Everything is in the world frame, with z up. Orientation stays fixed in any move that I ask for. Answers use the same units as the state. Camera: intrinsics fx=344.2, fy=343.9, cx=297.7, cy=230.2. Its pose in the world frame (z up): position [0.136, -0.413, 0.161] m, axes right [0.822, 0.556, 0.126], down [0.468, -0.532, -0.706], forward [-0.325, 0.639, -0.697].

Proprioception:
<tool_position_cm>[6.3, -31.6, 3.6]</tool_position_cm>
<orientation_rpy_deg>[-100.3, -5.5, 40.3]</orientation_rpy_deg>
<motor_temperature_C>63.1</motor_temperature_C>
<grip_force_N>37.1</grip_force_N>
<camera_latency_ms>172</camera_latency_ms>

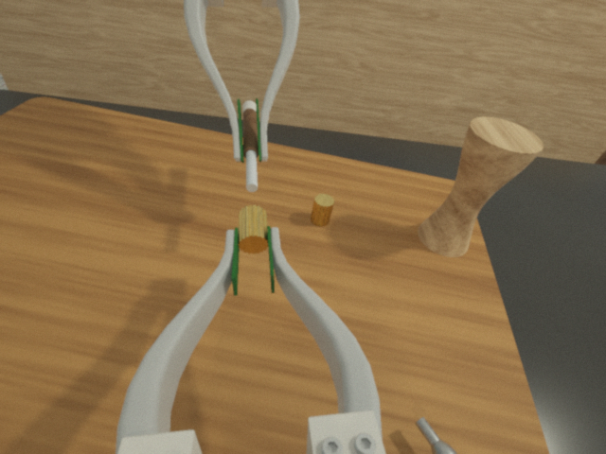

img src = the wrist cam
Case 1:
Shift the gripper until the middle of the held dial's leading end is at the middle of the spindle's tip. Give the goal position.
[5.0, -30.0, 3.8]
